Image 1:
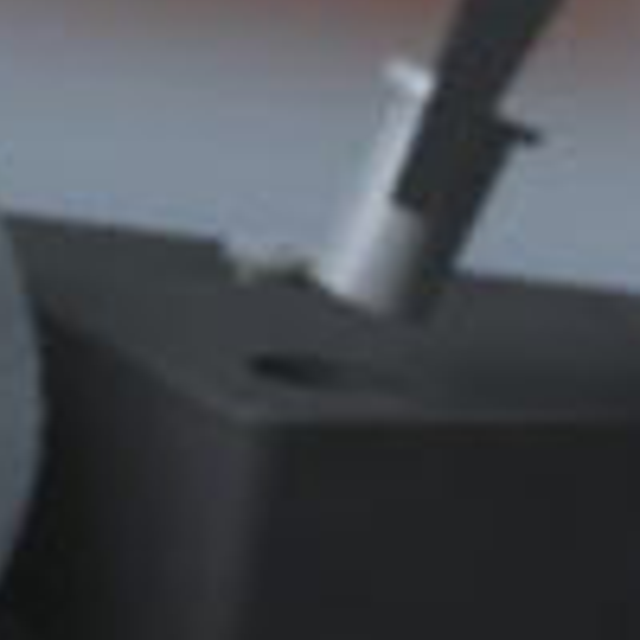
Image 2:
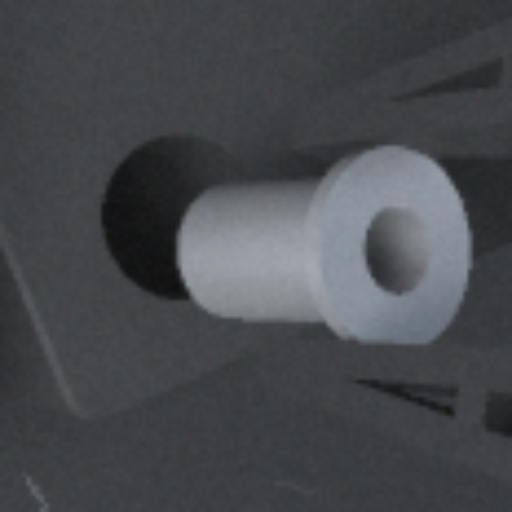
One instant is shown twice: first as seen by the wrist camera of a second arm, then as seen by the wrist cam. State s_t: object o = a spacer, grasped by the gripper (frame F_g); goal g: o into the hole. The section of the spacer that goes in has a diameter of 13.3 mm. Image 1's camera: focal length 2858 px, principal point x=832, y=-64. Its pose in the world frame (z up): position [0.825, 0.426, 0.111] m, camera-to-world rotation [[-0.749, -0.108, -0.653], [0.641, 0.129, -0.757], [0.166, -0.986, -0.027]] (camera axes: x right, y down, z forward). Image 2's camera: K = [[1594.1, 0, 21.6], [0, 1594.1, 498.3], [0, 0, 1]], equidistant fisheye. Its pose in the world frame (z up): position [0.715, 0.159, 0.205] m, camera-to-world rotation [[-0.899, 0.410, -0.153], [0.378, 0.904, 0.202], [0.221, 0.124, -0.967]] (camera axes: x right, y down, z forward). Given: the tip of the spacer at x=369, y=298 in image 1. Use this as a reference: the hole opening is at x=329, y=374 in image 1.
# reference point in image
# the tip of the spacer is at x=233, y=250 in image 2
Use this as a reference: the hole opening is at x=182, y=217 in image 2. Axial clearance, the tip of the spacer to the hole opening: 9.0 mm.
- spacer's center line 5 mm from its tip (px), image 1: x=390, y=254
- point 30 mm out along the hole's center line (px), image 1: x=375, y=91
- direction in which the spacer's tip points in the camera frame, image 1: [-0.44, 0.90, -0.05]
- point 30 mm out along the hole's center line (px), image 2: x=294, y=202
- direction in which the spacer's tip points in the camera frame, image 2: [-0.50, -0.12, 0.86]
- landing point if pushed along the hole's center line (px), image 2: x=202, y=252
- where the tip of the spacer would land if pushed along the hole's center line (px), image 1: x=355, y=384
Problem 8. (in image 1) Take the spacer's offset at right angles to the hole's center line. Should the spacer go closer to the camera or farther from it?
Farther
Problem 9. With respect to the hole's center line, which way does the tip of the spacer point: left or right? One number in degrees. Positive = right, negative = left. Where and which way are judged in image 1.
-17
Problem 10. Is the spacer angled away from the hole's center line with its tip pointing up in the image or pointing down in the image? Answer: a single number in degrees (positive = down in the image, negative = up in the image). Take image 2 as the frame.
-3
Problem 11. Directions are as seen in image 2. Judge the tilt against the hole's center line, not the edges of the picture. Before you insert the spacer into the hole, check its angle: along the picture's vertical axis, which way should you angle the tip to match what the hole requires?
Down
